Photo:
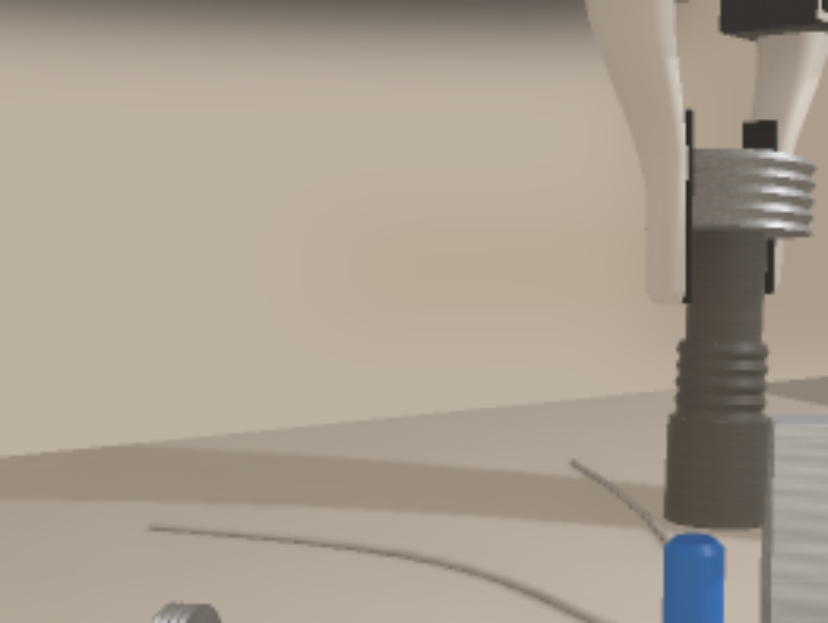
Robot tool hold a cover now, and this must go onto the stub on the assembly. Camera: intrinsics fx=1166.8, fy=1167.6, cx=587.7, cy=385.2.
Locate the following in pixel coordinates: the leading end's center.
(714, 520)

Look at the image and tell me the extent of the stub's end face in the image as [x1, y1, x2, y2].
[671, 533, 716, 545]

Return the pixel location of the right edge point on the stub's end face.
(716, 539)

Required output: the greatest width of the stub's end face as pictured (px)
44 px

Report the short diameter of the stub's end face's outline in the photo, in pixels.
12 px

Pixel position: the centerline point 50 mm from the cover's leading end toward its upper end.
(728, 224)

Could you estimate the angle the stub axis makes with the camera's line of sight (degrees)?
74 degrees

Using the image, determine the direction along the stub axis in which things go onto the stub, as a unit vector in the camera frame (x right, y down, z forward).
[0.00, 0.99, 0.15]

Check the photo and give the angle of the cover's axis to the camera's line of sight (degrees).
80 degrees

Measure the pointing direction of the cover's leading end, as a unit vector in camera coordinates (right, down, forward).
[-0.04, 1.00, 0.06]

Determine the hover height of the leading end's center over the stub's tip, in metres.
0.0029 m

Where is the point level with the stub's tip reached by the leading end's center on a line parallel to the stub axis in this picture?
(714, 537)

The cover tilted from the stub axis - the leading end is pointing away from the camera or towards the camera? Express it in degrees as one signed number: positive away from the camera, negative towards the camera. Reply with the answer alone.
-6

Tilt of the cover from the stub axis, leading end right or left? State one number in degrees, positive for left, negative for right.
+2

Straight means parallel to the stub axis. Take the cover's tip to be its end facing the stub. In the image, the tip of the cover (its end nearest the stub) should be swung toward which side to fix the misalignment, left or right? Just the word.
right

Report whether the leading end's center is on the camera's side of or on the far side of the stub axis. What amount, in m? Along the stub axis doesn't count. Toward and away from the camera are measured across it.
far side, 0.0017 m
